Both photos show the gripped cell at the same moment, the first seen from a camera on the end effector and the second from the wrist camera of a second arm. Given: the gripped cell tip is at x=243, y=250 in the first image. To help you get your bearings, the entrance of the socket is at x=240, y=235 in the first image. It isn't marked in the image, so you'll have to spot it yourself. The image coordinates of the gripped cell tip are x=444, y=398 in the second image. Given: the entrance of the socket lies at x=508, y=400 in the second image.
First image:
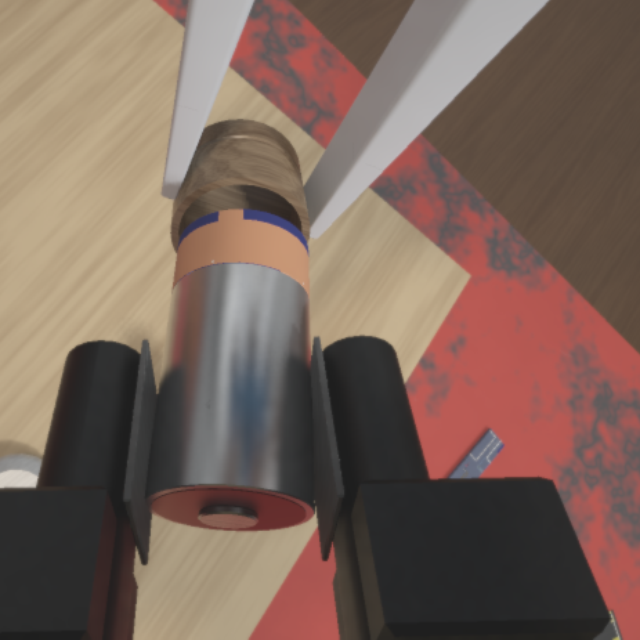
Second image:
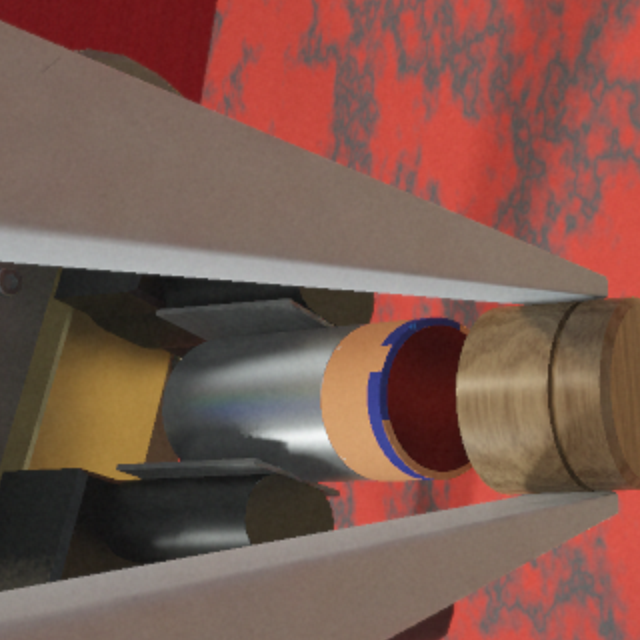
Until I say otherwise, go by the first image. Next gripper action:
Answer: Tilt the gripped cell's rear end 4 degrees right and 11 degrees towards the camera, pivoting on its tip. Move the gripped cell 4 mm away from the camera. Then slide it straight in.
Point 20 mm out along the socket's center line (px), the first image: x=242, y=302
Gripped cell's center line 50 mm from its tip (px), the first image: x=228, y=512
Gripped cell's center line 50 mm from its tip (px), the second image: x=230, y=410
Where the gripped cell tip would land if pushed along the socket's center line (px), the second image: x=496, y=395
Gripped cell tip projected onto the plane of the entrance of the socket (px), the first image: x=242, y=221
